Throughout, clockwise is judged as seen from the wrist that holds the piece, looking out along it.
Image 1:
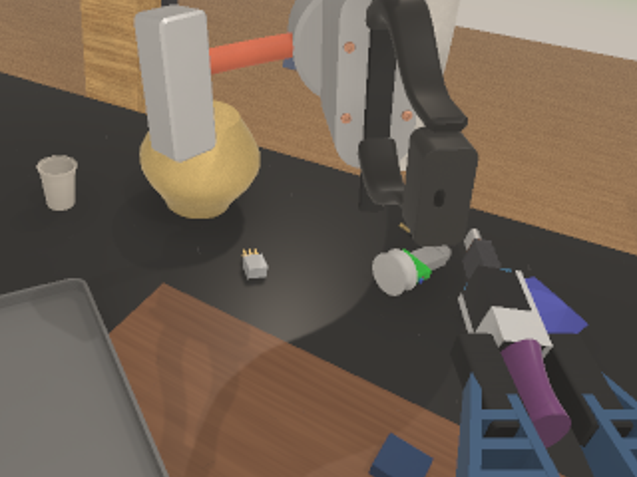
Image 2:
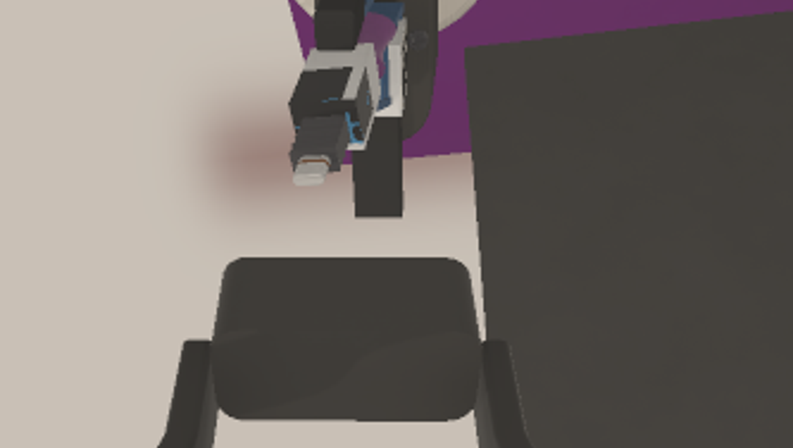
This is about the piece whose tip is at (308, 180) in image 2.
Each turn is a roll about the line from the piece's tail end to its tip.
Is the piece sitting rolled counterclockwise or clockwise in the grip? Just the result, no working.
Clockwise

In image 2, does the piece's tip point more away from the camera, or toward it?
Toward
